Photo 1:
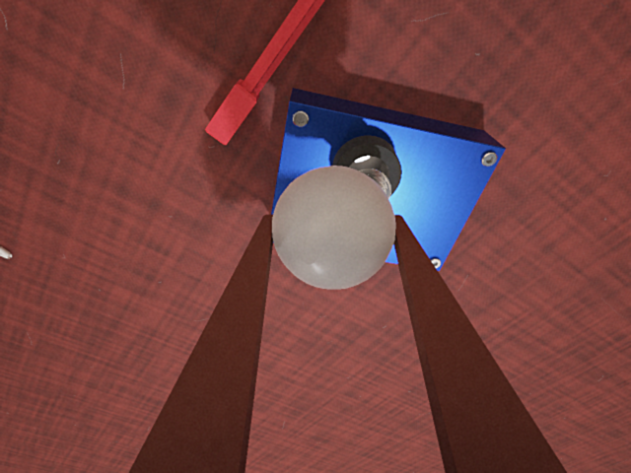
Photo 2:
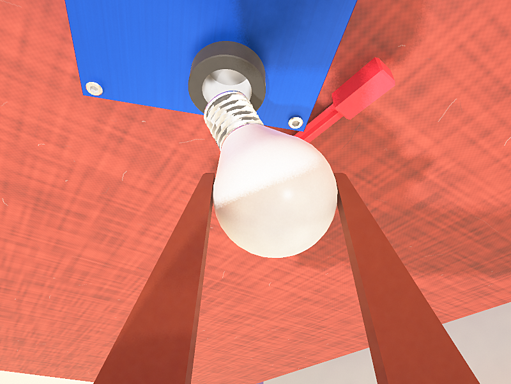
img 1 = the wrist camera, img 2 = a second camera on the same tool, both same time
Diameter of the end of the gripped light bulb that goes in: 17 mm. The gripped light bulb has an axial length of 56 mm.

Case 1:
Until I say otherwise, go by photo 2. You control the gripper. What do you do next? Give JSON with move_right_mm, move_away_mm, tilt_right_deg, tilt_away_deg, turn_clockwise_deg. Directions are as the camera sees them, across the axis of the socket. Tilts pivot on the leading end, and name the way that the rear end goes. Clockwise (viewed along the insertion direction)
{"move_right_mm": -0.1, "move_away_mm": 0.1, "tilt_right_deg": -25, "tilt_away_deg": -4, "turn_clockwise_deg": 0}
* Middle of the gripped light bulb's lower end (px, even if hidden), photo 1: (370, 188)
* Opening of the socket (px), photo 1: (367, 177)
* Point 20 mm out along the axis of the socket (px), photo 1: (374, 200)
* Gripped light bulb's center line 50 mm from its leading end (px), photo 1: (317, 244)
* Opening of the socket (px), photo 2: (227, 91)
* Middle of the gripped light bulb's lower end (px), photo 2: (225, 108)
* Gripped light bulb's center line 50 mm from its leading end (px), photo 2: (292, 227)
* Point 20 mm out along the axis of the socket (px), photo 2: (223, 127)
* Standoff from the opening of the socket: 10 mm
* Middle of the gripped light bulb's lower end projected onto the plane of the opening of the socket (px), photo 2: (227, 91)
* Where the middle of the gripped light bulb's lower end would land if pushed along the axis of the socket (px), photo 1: (367, 177)

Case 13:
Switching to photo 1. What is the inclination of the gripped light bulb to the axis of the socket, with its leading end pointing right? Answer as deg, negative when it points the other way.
+21

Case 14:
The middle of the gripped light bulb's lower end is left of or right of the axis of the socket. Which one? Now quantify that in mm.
0 mm
